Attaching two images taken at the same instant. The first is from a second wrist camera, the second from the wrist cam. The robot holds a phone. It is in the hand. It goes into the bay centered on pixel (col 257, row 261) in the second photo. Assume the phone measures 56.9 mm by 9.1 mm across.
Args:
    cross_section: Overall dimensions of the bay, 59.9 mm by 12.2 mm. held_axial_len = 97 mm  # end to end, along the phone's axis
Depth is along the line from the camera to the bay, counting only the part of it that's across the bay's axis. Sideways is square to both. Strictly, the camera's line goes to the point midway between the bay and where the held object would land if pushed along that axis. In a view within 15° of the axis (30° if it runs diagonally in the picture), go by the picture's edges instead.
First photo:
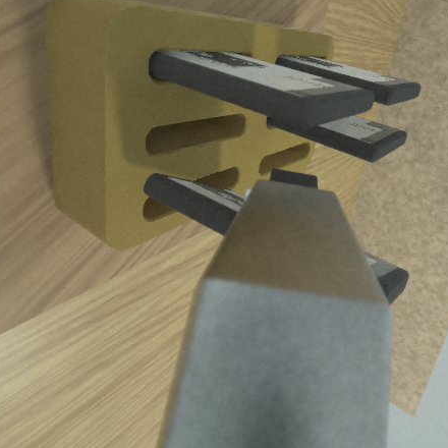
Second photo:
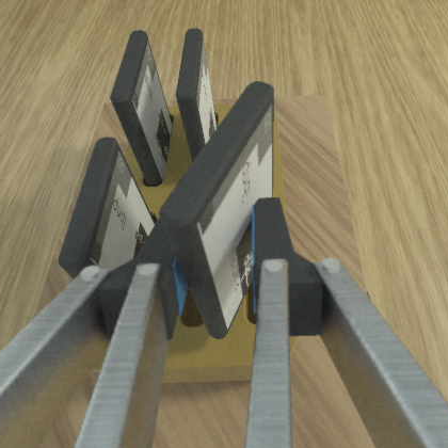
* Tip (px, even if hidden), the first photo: (192, 190)
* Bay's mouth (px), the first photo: (198, 190)
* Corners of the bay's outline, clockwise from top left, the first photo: (145, 198), (241, 165), (238, 184), (144, 223)
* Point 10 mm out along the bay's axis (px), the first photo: (213, 198)
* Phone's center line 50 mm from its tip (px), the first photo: (284, 235)
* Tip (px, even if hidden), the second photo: (242, 278)
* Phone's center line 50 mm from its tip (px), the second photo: (235, 224)
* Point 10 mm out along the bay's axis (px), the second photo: (257, 252)
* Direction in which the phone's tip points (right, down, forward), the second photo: [0.03, 0.66, 0.75]
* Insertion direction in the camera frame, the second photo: [0.02, 0.64, 0.77]
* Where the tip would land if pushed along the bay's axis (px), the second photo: (243, 284)
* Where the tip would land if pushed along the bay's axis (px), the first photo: (180, 184)
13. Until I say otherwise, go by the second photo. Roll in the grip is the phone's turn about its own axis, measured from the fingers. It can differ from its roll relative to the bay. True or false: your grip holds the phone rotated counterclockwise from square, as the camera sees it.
False
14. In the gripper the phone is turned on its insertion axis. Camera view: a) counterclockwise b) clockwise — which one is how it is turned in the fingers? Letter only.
b
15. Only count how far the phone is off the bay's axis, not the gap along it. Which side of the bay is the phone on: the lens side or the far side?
the lens side
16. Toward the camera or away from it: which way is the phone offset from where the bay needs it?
Toward
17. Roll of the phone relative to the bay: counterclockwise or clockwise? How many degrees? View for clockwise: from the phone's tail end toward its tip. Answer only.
Clockwise, 26 deg
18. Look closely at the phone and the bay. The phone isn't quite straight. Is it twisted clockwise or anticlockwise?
clockwise
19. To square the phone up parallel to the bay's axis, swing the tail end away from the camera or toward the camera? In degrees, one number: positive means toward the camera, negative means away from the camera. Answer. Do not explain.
1
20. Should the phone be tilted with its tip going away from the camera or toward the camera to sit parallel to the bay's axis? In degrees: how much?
Away, 1 deg
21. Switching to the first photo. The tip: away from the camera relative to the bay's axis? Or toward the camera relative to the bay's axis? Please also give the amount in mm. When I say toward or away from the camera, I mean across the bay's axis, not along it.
Toward, 14 mm
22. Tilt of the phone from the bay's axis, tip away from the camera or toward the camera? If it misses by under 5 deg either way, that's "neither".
neither
